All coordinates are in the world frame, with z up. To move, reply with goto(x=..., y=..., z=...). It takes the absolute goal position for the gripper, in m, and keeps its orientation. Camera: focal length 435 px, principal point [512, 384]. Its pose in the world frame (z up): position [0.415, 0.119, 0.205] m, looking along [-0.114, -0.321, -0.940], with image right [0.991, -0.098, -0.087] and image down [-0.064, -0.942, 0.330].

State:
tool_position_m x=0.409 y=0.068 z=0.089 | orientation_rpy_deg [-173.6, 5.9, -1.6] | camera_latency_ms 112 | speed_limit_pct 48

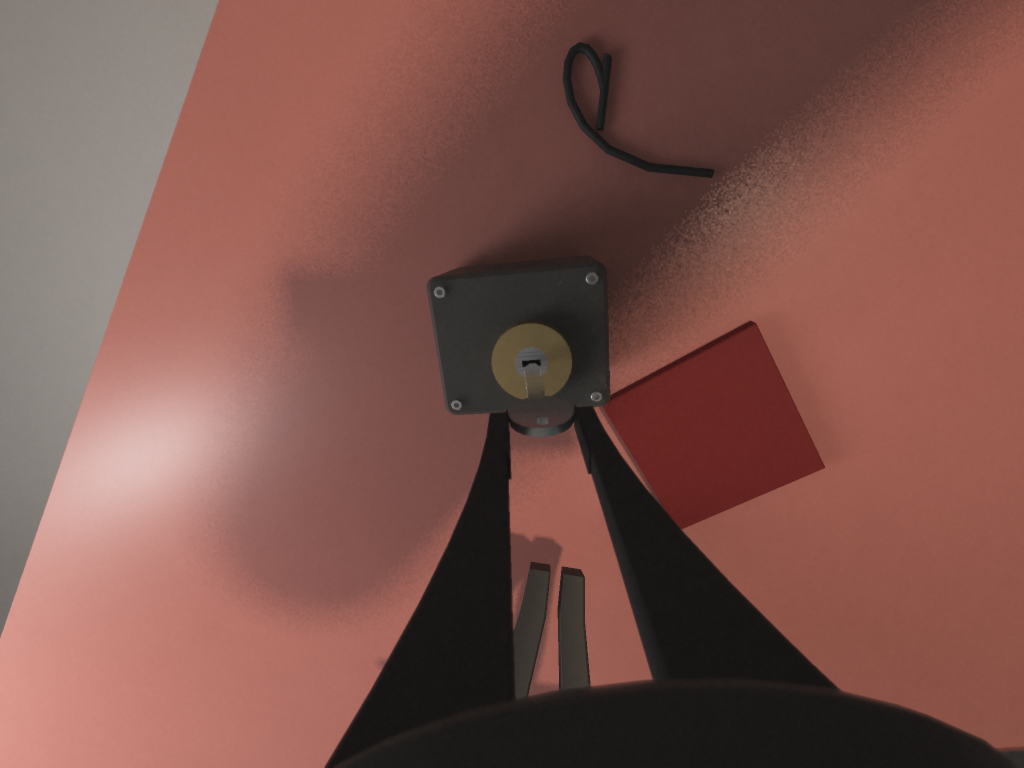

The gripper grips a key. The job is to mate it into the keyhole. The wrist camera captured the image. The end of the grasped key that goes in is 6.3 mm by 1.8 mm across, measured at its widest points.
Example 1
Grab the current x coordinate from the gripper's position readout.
0.409
